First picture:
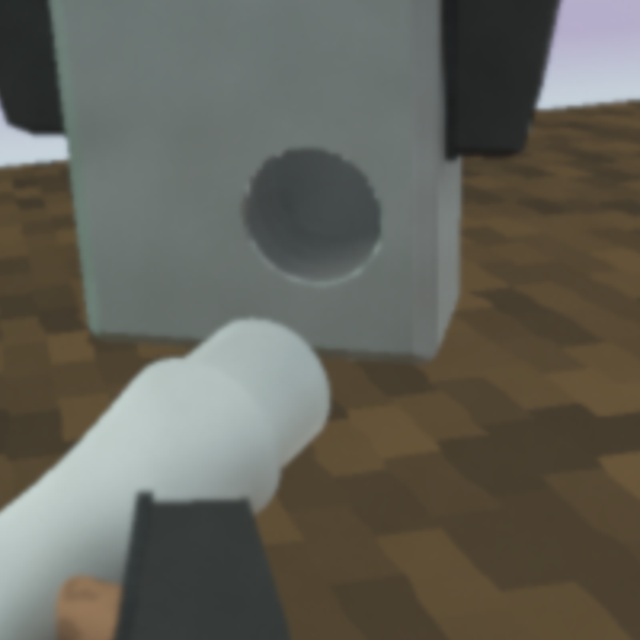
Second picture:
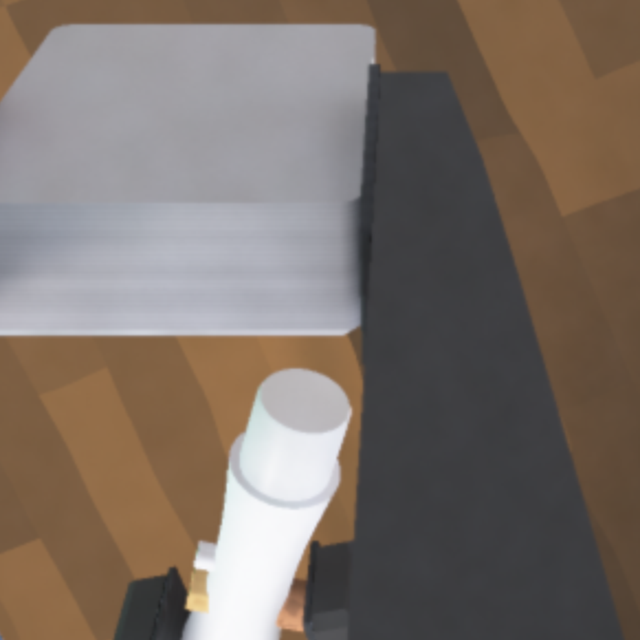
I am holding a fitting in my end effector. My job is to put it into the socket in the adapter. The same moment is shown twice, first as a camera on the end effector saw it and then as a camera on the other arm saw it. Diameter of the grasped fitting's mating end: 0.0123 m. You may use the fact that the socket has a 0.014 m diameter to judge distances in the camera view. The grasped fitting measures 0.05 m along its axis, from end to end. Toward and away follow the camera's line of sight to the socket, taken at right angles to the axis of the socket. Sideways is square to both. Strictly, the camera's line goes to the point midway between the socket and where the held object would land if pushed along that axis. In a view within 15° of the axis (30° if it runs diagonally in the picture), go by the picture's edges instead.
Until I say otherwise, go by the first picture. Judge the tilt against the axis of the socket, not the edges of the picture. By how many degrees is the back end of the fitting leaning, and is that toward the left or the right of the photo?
13°, toward the left.
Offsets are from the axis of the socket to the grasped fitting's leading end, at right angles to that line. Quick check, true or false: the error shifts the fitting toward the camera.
False
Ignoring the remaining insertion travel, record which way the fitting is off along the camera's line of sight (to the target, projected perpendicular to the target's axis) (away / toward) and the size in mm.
Away, 1.0 mm
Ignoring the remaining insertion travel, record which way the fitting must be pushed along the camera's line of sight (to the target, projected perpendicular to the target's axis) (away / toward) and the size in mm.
Toward, 1.0 mm
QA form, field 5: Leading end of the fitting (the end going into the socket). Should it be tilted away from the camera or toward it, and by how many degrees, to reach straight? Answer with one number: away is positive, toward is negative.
9°
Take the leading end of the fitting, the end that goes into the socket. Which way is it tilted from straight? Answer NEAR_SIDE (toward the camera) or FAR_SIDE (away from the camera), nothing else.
NEAR_SIDE
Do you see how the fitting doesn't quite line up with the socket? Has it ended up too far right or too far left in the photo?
It's ended up too far right.
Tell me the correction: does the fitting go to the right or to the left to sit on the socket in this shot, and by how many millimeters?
To the left, 4.2 millimeters
